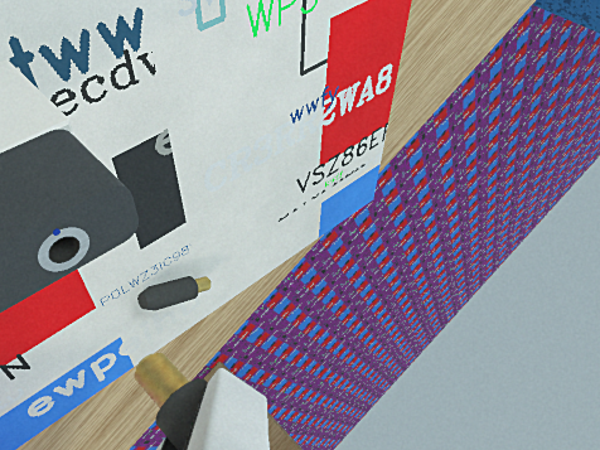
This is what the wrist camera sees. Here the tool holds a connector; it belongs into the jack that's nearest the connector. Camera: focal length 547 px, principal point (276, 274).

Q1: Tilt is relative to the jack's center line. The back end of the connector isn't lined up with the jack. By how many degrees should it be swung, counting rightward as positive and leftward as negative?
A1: -2°
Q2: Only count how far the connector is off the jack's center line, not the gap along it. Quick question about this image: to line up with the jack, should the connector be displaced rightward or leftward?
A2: It should be displaced rightward.
